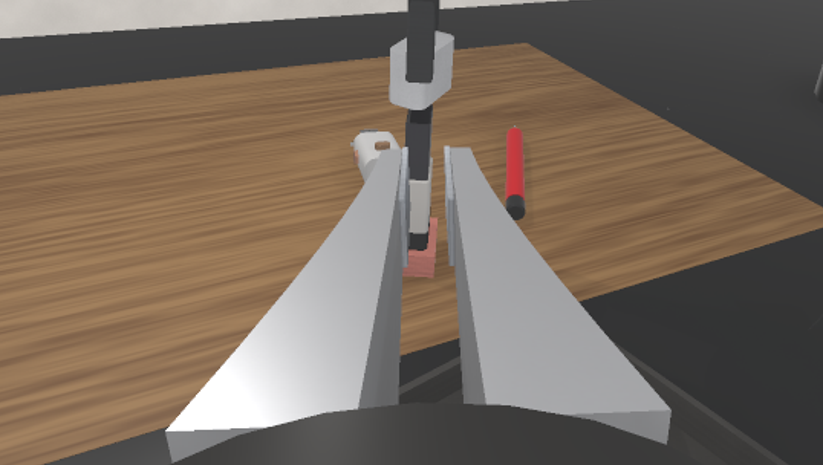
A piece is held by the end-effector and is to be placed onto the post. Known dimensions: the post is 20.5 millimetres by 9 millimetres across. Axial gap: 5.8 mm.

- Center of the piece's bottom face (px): (421, 93)
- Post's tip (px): (419, 113)
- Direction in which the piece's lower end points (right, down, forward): [-0.06, 0.83, 0.56]
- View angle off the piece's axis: 64°
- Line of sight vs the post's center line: 67°
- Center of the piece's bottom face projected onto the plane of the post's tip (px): (420, 108)
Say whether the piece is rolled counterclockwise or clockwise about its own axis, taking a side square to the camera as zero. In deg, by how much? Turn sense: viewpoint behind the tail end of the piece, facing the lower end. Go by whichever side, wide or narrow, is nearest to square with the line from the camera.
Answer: 28° clockwise
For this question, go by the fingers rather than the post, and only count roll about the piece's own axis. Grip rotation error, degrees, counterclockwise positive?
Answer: -26°
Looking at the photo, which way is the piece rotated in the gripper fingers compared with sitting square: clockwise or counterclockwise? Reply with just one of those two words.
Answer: clockwise
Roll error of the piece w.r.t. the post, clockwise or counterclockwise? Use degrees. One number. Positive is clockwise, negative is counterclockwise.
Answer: +26
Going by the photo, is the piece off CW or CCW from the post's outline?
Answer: It's off 26° CW.
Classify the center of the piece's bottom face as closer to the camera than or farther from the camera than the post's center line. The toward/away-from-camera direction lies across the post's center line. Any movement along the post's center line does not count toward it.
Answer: Farther
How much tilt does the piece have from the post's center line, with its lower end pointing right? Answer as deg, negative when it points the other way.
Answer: 0
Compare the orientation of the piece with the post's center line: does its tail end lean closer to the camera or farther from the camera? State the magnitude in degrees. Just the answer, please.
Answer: 5° closer
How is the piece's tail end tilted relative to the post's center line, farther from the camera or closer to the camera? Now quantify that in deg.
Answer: 5° closer
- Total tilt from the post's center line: 5°
